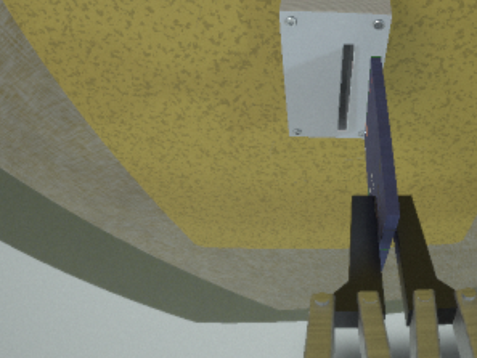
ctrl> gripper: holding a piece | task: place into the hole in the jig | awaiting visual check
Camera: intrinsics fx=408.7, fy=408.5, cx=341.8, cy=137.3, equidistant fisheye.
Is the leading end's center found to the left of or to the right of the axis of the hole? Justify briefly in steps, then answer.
Leading end at (371,103), hole at (345,92)
Gap along the axis ≈ 11.9 mm
Pushed straight in, it lands at (370,87)
Its miss has a component of 25.7 px to the right
Scale that way ≈ 1.83 px/mm
Offset = 25.7 / 1.83 = 14.0 mm
So: Right
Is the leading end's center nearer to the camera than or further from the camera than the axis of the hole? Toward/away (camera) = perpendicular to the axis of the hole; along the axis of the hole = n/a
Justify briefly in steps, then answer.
Leading end at (371,103), hole at (345,92)
Gap along the axis ≈ 11.9 mm
Pushed straight in, it lands at (370,87)
Its miss has a component of 4.8 px nearer to the camera
Scale that way ≈ 1.23 px/mm
Offset = 4.8 / 1.23 = 3.9 mm
So: Nearer
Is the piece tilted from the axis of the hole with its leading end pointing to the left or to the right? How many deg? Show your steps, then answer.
Leading end at (371,103)
50 mm back along its center line: (379,188)
If it were straight, that would be at (376,187)
The difference has a component of 3.3 px to the right
At about 2.19 px/mm, that's 3.3 / 2.19 = 1.5 mm
Its tail end leans asin(1.5 / 50) = 2° that way, so its leading end points to the left
So: 2° left
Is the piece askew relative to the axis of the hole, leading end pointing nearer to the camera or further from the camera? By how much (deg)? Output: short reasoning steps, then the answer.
If it were straight, the piece would be seen about 49° from end-on
It's seen about 51° from end-on
Its tail end leans 51 - 49 = 2° further from the camera, so its leading end points nearer to the camera
So: 2° nearer
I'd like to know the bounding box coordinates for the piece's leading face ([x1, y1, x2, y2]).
[364, 55, 380, 141]
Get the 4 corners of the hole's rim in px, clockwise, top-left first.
(343,44), (354,45), (346,130), (337,130)
